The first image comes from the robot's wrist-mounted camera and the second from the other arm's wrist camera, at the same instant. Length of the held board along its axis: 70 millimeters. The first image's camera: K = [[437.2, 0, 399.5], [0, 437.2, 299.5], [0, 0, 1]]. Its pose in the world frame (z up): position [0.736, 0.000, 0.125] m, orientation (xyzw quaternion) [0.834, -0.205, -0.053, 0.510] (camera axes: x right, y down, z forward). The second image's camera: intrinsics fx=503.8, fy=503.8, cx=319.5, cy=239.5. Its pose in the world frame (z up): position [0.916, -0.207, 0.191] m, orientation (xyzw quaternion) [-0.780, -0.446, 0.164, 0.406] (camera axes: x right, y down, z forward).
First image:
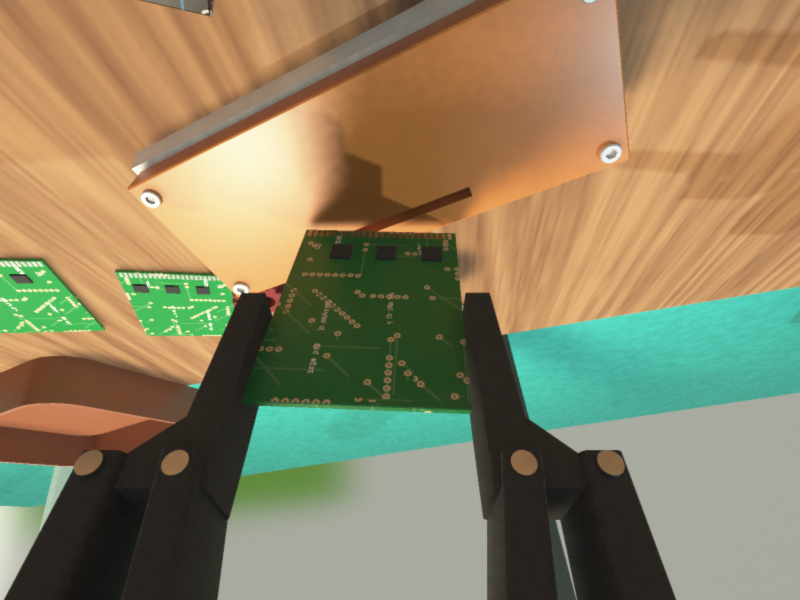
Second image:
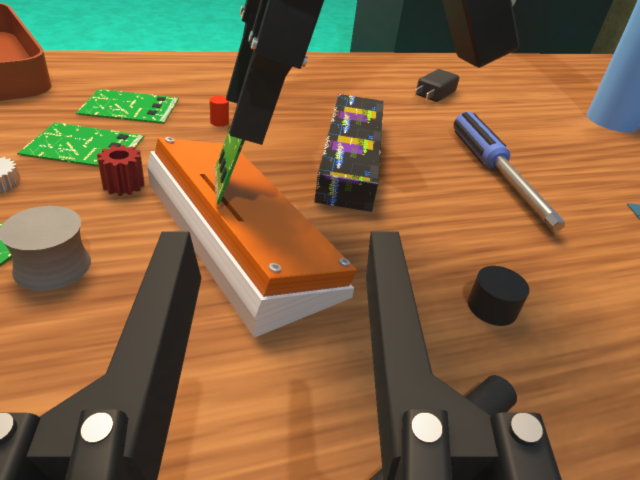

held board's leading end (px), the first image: [380, 233]
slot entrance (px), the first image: [396, 219]
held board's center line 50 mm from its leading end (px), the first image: [364, 341]
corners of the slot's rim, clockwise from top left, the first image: [327, 240], [469, 186], [472, 195], [332, 248]
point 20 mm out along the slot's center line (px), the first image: [396, 258]
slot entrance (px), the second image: [220, 196]
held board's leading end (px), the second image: [216, 185]
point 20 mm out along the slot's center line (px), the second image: [230, 164]
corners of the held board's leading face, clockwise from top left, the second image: [214, 168], [216, 169], [219, 204], [216, 203]
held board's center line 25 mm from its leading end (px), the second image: [232, 145]
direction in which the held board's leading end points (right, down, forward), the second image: [-0.42, 0.83, 0.38]
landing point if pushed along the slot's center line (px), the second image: [214, 190]
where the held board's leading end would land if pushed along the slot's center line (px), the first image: [380, 226]

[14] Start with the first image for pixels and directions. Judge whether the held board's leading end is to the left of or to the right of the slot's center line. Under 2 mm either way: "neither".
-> left

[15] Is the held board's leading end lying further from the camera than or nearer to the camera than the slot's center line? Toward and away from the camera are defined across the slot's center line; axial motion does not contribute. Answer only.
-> further

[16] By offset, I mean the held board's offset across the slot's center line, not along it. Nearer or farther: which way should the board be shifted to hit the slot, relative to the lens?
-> Nearer

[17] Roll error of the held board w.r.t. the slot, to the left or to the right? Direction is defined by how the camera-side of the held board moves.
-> right

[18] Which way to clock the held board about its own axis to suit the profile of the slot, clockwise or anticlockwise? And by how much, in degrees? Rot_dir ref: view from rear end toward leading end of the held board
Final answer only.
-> anticlockwise, 24.4°

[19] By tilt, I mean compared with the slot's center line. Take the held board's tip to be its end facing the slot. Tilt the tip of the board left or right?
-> Left

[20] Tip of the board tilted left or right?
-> Right
